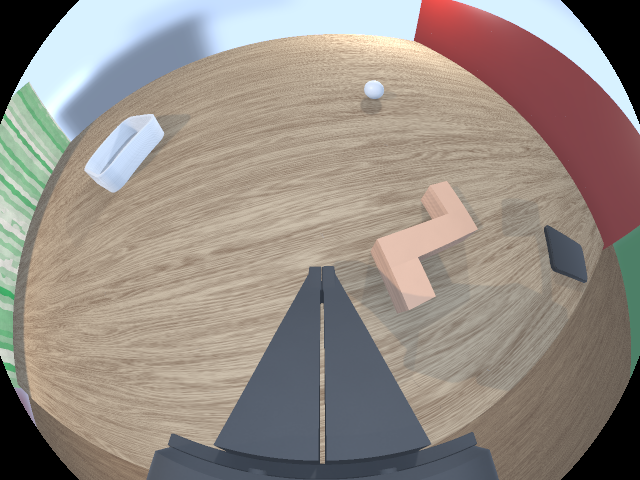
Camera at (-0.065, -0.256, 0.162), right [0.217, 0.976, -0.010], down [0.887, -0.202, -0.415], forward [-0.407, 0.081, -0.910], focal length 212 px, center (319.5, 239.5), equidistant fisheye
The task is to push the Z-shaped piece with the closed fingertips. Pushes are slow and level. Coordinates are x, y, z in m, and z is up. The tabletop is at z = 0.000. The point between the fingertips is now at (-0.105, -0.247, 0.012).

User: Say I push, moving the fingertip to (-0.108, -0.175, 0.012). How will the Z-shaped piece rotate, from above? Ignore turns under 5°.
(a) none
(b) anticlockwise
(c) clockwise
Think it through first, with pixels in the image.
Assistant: The push goes from (321, 273) to (408, 248).
In the image, it goes mostly right.
The center of mass is at (428, 239).
The push's line passes through the center of mass.
Pushing right, through the center of mass, slides it with almost no turn.
Answer: a

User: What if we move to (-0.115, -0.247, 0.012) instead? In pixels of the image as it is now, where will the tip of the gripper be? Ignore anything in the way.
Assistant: (318, 261)
